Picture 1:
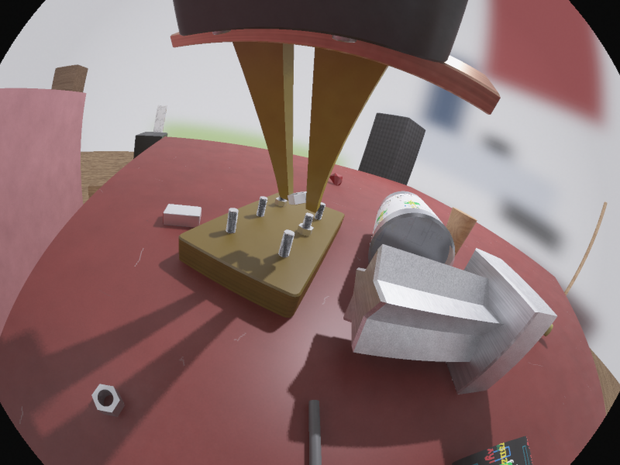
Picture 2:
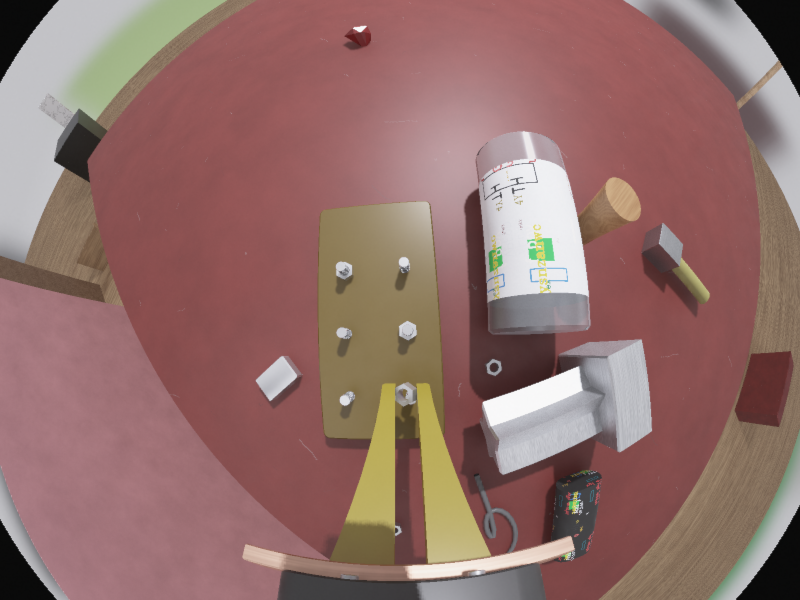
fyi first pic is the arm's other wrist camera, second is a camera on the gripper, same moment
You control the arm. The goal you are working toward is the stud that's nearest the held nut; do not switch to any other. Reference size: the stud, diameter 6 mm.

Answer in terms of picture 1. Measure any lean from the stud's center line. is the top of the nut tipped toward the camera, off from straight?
no
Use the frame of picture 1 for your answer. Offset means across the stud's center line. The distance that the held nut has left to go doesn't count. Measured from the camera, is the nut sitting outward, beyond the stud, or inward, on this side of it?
Outward
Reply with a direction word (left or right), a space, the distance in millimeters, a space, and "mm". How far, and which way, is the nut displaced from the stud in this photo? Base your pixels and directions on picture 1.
right 1.0 mm
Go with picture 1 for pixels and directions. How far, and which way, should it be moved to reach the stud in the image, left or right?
1.0 mm left
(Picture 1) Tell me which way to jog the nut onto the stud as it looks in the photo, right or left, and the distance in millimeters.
Left, 1.0 millimeters
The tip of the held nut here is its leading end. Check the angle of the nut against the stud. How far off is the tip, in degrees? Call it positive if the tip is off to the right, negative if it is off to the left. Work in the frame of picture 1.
+25°
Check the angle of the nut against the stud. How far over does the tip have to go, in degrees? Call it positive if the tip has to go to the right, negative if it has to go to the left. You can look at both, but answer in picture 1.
-25°
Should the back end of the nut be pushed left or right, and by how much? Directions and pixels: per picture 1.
Right, 25°
